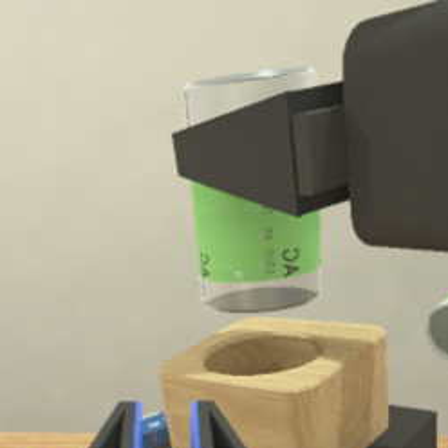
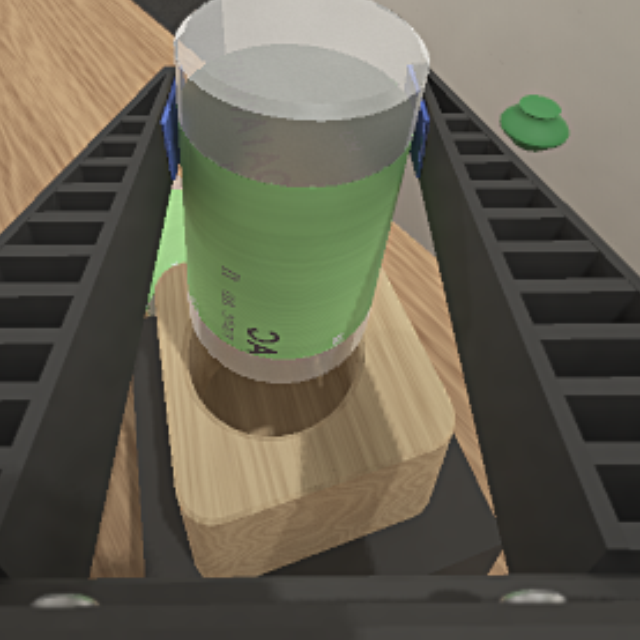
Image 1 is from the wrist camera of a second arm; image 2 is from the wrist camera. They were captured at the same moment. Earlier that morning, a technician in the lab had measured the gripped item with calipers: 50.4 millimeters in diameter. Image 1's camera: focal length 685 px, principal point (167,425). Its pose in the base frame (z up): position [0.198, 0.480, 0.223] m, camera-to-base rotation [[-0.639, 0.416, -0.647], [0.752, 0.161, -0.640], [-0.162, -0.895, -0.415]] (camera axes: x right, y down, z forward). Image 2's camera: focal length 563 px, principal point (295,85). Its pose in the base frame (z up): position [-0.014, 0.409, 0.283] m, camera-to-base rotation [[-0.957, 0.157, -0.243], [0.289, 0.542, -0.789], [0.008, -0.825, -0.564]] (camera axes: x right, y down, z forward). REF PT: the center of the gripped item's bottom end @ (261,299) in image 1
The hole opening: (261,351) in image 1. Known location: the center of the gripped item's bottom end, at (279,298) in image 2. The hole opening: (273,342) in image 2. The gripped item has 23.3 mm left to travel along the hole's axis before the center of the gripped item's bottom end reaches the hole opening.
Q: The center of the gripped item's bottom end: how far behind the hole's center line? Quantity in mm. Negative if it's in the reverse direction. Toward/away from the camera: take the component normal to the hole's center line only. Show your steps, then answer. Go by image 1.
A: Image 1: leading end at (261,299), hole at (261,351)
Image 2: leading end at (279,298), hole at (273,342)
Let g be the gap along the axis, d the offset away from image 1's camera, and s the offset to the right in image 1
s ≈ 2.2 mm
In image 1 it looks 22.2 mm out along the axis: 0.94 g + 0.34 d = 22.2
In image 2 it looks 2.1 mm across the axis (right is positive): 0.66 d + 0.75 s = 2.1
Solving: g = 23.4 mm, d = 0.7 mm
So: 0.7

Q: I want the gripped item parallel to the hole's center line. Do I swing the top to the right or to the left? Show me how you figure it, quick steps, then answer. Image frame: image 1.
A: Leading end at (261,299)
50 mm back along its center line: (254,175)
If it were straight, that would be at (247,176)
The difference has a component of 6.3 px to the right
At about 2.56 px/mm, that's 6.3 / 2.56 = 2.5 mm
Its top leans asin(2.5 / 50) = 3° that way, so its leading end points to the left
So: left

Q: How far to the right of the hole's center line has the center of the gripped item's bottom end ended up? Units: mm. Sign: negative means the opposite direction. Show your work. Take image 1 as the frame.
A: Leading end at (261,299), hole at (261,351)
Gap along the axis ≈ 23.3 mm
Pushed straight in, it lands at (266,350)
Its miss has a component of 5.1 px to the right
Scale that way ≈ 2.3 px/mm
Offset = 5.1 / 2.3 = 2.2 mm
So: 2.2

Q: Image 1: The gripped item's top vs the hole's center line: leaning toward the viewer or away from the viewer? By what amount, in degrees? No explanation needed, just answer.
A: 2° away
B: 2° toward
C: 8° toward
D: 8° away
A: A
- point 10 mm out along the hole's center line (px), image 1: (259,329)
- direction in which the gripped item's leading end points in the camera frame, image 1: [0.11, 0.92, 0.39]
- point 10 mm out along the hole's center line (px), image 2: (272,322)
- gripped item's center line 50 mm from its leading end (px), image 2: (291,166)
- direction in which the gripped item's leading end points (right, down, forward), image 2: [-0.07, 0.82, 0.56]
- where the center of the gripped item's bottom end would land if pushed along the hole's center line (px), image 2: (280,344)

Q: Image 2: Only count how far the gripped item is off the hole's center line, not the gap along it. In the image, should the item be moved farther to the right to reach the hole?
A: No

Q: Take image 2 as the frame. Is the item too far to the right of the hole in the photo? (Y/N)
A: Y
